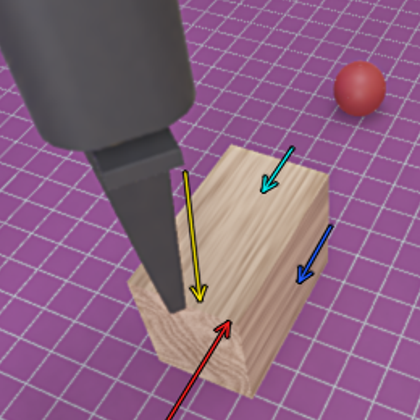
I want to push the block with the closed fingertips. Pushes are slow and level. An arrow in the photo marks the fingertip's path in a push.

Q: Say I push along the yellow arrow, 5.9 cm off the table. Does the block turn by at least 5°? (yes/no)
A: yes

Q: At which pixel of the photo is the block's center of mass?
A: (241, 270)

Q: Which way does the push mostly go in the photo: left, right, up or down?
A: down

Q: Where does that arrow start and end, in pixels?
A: From (185, 172) to (199, 299)
